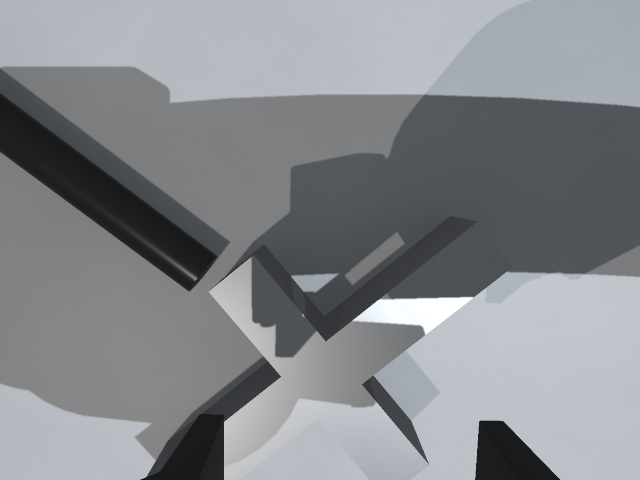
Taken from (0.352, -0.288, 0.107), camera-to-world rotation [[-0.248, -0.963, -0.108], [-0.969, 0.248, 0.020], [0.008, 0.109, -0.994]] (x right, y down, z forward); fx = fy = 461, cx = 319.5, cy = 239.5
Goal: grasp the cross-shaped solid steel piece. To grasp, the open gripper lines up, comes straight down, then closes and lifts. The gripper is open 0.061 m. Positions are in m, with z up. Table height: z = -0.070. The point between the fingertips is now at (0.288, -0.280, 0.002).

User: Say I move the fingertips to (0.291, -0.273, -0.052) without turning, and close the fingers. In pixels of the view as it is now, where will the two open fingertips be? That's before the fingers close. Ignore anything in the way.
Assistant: (233, 363) and (403, 367)

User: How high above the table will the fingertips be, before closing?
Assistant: 0.018 m

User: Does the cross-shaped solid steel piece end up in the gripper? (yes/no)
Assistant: yes

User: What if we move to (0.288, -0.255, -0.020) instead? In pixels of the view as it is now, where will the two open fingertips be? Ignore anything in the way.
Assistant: (153, 430) and (363, 435)
